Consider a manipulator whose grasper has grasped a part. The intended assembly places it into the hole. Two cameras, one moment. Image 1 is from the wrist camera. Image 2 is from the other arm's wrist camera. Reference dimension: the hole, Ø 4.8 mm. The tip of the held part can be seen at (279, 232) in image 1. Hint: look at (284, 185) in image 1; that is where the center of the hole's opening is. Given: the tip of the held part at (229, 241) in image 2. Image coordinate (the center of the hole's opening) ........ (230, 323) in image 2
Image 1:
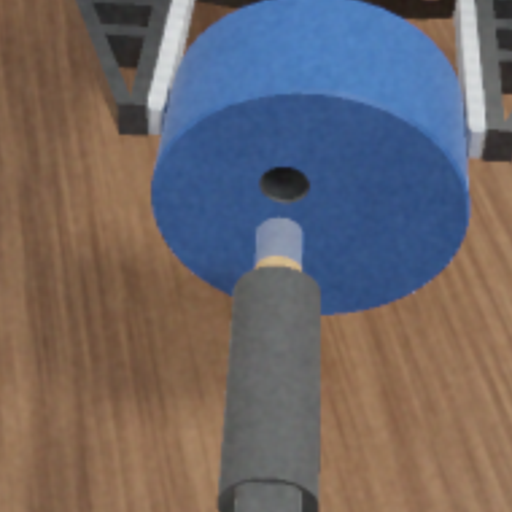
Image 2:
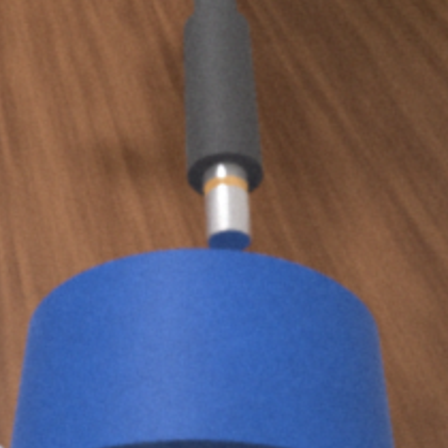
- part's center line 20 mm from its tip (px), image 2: (219, 89)
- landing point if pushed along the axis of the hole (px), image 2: (230, 316)
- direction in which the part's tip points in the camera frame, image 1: [0.06, -0.63, 0.77]
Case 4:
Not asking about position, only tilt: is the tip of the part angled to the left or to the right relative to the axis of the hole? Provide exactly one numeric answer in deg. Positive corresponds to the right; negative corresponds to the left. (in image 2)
+2
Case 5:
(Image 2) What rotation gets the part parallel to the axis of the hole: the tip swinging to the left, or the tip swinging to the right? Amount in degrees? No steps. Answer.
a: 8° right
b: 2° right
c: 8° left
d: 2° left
d
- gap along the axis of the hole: 8.0 mm
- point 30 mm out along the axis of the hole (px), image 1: (260, 432)
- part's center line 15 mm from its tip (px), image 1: (274, 357)
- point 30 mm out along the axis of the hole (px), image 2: (226, 83)
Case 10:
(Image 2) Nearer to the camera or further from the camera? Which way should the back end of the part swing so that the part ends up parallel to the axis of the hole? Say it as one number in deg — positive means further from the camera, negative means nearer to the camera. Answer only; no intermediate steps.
0
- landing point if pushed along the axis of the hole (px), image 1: (285, 176)
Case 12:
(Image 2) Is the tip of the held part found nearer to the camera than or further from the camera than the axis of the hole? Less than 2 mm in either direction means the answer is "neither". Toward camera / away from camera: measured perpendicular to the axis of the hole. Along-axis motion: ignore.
neither
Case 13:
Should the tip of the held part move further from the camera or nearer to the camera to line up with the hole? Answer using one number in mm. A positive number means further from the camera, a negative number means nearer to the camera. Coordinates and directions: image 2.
+1.2
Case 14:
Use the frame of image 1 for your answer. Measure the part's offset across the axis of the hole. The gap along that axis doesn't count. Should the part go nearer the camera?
No
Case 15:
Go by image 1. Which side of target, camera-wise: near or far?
Near.
